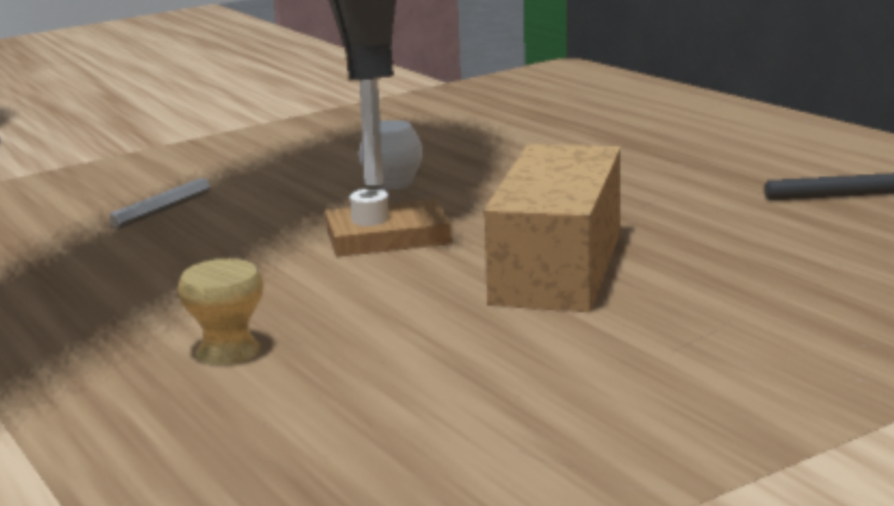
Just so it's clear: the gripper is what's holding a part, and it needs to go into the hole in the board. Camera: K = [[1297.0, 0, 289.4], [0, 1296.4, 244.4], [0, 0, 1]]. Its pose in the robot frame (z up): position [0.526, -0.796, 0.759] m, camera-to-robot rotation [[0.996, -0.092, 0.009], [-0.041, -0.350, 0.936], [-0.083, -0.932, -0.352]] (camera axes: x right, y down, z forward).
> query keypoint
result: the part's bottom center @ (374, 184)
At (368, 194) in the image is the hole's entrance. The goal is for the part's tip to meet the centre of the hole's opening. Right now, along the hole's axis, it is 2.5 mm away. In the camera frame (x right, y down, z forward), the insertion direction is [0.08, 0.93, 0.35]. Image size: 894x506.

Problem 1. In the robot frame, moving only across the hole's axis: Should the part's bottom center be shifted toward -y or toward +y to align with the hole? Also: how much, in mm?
Can't tell exactly from this view: somewhere between 12.0 mm -y and 1.0 mm -y. I'd look again from closer, or from another side.

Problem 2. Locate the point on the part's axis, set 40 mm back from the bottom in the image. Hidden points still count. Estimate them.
(368, 83)

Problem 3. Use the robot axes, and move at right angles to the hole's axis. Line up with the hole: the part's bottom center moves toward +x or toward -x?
-x

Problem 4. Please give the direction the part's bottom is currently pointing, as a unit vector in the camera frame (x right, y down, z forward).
[0.07, 0.97, 0.23]

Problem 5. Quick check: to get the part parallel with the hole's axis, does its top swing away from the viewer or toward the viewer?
Toward

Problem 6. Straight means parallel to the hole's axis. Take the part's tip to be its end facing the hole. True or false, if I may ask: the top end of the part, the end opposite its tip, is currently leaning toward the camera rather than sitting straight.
False

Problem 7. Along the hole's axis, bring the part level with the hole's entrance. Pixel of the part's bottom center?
(374, 190)

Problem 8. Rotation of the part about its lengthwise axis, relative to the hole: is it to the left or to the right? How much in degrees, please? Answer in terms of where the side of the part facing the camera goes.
Unclear from this view: probably between 13° left and 38° right. I'd look again from closer, or from another side.

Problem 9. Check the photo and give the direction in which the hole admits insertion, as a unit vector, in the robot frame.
[0.00, 0.00, -1.00]

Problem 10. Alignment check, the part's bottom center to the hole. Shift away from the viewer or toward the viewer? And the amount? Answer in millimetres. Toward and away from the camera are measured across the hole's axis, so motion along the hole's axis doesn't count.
Can't tell exactly from this view: probably between 12.0 mm toward and 1.0 mm toward. A closer look or another angle would help.

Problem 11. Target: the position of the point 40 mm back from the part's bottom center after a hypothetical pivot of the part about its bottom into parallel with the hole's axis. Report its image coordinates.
(367, 85)

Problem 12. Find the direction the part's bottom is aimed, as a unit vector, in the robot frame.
[-0.02, -0.12, -0.99]

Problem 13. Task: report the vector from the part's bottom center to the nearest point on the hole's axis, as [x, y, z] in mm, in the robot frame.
[-2.8, -5.0, 0.0]
